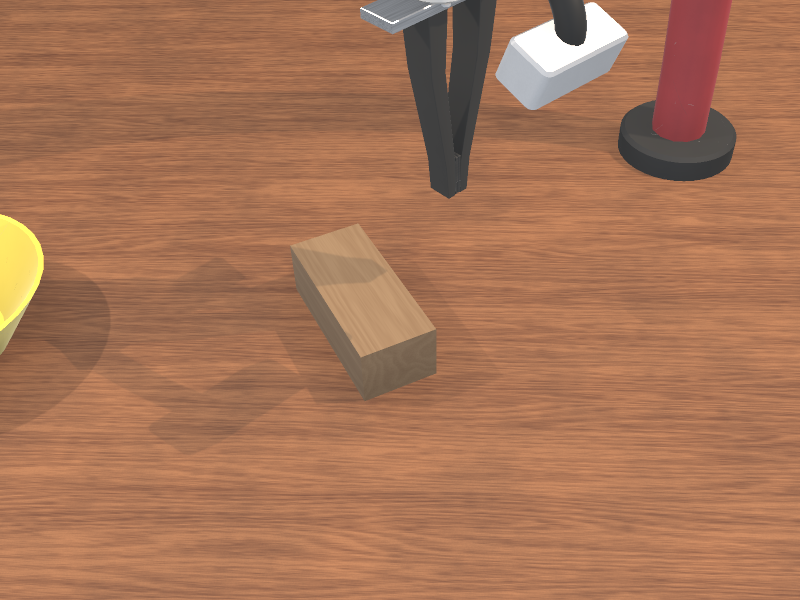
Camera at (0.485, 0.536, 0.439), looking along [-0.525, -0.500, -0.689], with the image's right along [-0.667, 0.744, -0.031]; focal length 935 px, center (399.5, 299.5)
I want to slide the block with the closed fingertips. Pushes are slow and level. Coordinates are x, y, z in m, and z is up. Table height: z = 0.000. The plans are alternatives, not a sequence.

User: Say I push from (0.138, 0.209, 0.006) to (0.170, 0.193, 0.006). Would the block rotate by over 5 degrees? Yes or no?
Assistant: Yes

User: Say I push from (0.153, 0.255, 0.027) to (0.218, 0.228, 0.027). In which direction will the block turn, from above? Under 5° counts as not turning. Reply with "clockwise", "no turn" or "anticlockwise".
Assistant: clockwise
